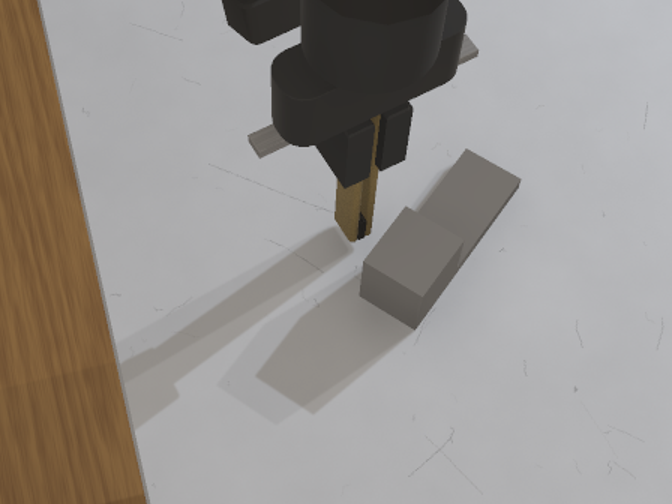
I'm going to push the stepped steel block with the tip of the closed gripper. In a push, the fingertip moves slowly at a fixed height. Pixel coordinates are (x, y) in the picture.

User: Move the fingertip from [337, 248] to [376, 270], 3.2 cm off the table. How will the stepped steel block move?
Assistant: It slides, and turns counterclockwise by about 15° (seen from above).
